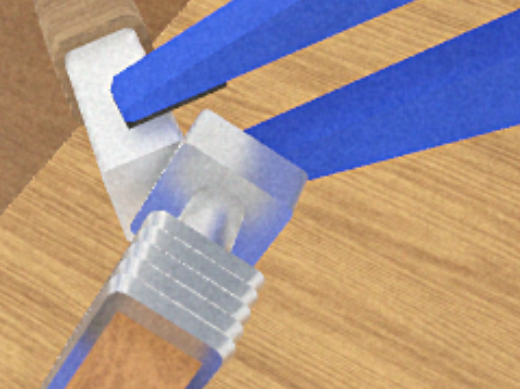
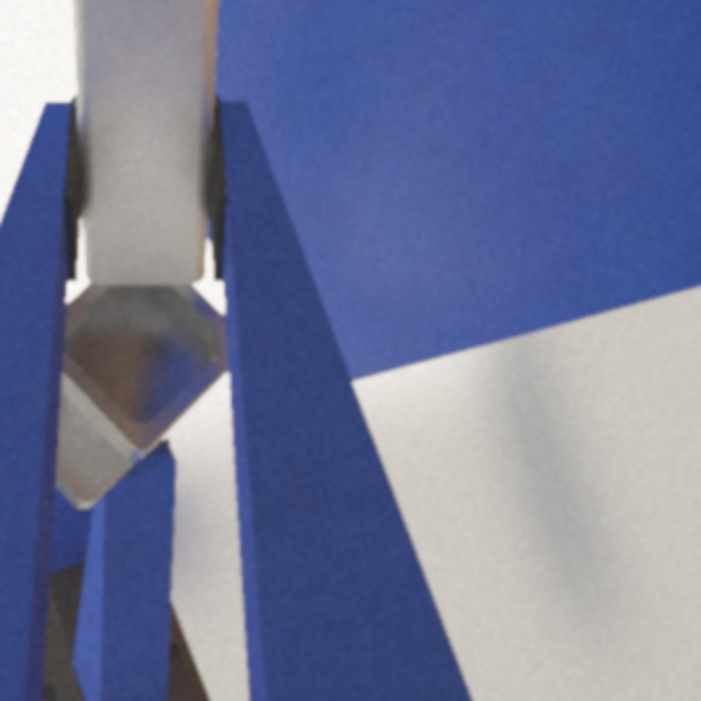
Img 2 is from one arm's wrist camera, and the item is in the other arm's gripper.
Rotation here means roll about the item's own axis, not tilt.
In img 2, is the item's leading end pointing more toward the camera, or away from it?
Toward

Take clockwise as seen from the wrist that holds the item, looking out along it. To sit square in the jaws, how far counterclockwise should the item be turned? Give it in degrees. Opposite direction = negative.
25

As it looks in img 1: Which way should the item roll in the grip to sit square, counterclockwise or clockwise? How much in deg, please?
25° counterclockwise

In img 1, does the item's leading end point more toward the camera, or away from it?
Away
